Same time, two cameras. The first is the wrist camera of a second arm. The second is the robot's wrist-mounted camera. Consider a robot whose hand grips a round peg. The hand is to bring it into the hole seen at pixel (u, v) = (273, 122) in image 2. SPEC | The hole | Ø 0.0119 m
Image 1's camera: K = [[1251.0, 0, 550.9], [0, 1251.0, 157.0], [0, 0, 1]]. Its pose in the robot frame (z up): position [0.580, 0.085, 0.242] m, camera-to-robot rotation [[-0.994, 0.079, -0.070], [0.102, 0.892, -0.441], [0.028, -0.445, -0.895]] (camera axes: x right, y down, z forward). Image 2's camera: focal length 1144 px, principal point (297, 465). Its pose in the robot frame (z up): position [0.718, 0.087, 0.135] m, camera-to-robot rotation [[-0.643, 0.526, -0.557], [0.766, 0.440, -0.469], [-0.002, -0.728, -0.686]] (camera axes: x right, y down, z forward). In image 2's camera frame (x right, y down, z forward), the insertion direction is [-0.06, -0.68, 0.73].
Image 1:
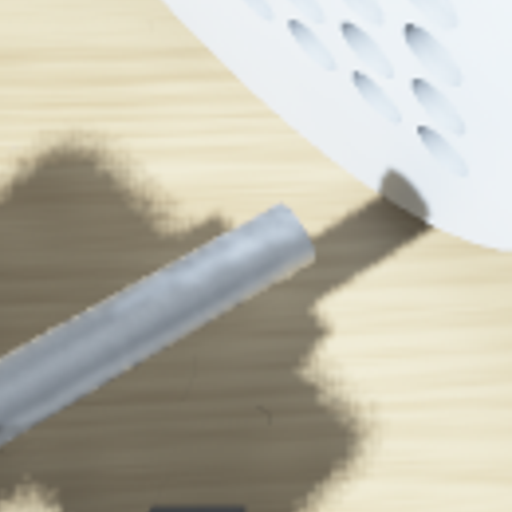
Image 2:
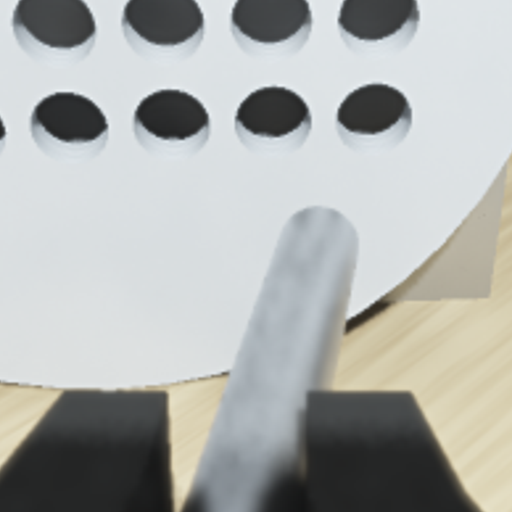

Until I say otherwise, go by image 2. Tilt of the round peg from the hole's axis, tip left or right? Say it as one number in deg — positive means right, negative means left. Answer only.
9
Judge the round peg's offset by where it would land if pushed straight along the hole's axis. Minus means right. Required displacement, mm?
4.7 mm
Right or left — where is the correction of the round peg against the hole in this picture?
Left
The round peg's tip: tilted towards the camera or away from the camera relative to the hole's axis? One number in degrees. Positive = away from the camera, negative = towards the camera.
12
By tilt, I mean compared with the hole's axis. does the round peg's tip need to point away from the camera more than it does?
no
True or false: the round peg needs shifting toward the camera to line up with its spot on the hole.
True
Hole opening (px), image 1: (376, 97)
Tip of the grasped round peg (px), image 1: (295, 232)
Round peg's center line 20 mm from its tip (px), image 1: (189, 293)
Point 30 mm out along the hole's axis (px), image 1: (247, 217)
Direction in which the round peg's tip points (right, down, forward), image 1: [0.76, -0.46, 0.47]
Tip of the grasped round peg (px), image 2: (319, 245)
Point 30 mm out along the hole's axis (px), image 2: (282, 226)
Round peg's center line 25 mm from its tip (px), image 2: (298, 319)
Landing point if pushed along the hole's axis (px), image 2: (307, 157)
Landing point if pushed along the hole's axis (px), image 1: (401, 132)
